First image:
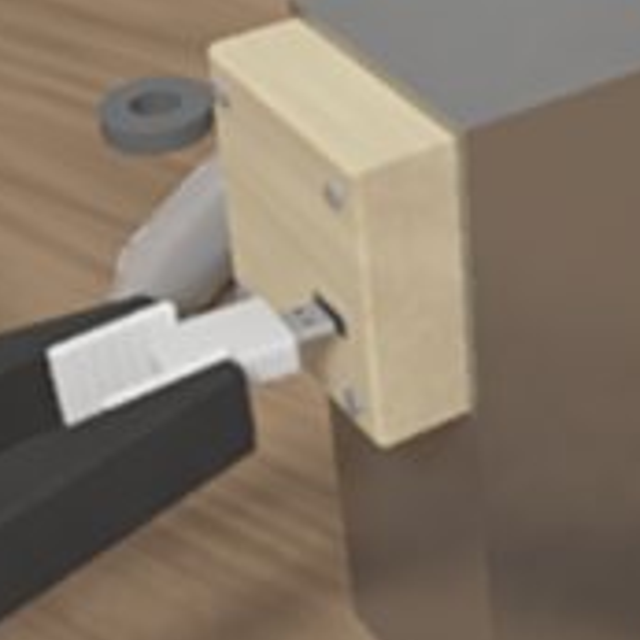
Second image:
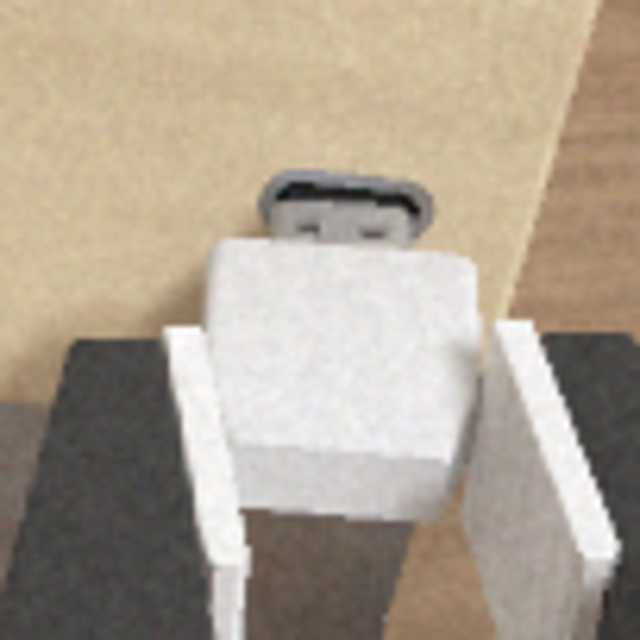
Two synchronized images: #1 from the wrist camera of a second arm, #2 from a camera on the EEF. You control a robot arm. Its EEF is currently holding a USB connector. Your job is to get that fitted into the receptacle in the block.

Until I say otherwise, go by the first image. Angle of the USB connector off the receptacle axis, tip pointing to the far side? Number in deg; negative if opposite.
-5

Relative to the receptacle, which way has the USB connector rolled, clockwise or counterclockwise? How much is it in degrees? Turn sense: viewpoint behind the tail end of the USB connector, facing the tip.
6° counterclockwise

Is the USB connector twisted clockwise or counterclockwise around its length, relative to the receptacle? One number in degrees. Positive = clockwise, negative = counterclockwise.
-6

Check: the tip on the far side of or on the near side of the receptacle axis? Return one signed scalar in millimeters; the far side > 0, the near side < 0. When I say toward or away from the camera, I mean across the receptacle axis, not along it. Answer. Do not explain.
0.6

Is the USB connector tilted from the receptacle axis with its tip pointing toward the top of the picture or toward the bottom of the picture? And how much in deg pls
3° down

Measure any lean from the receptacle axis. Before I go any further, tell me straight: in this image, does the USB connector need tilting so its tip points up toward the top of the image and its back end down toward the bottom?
Yes
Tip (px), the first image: (325, 317)
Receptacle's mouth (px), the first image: (330, 314)
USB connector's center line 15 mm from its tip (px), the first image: (229, 350)
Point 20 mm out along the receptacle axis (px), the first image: (206, 363)
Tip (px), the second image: (339, 219)
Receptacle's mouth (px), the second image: (346, 207)
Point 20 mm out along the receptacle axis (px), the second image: (382, 405)
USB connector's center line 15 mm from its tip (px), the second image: (336, 364)
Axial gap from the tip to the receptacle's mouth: 0.6 mm
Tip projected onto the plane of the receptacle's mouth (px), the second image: (338, 214)
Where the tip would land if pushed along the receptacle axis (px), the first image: (329, 316)
